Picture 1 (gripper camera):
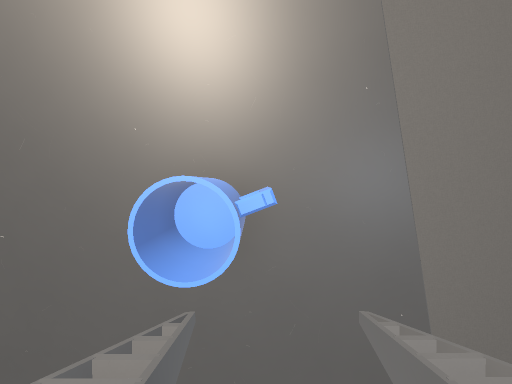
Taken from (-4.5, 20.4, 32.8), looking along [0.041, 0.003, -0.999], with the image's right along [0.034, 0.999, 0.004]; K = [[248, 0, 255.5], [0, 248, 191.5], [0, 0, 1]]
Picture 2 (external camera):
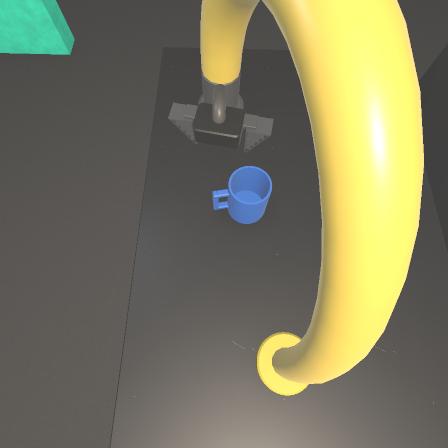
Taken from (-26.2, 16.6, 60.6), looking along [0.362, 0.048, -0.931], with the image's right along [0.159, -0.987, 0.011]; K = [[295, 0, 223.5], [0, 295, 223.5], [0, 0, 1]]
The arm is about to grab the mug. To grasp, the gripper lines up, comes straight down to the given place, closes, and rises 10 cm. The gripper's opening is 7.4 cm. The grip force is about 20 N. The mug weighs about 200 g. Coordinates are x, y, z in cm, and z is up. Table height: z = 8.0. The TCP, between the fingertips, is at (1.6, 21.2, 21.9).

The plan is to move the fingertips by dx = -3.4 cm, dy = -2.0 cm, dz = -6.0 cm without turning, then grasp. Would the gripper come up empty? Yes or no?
No
